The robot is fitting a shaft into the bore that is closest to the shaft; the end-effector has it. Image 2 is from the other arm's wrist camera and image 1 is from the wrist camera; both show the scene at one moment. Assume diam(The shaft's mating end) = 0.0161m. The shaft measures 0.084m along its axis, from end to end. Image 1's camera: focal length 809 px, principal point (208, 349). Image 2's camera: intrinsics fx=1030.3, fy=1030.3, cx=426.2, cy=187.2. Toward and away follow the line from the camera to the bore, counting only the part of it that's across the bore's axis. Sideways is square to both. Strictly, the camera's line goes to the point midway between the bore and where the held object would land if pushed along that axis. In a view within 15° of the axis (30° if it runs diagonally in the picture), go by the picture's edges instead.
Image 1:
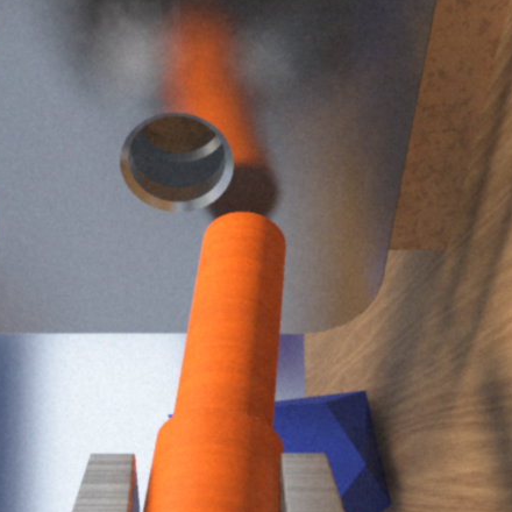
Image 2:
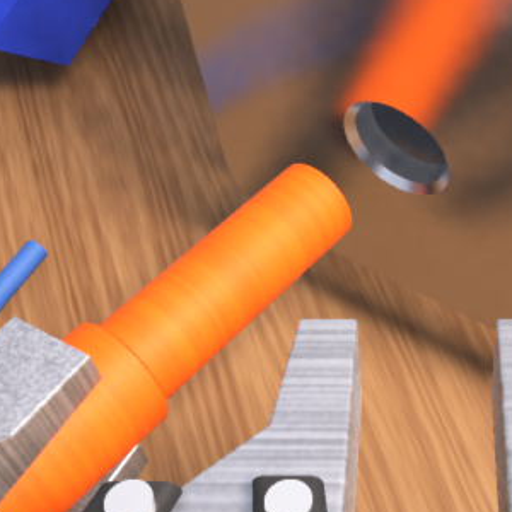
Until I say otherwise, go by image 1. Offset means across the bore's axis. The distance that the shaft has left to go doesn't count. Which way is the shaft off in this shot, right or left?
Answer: It's off to the right.

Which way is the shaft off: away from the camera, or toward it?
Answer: away

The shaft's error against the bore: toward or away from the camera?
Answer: Away

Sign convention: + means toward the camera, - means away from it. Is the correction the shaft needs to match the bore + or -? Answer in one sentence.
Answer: The correction is +.

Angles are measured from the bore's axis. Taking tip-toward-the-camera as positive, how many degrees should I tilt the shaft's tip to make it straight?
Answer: -5 degrees

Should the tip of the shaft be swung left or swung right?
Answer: It should be swung left.
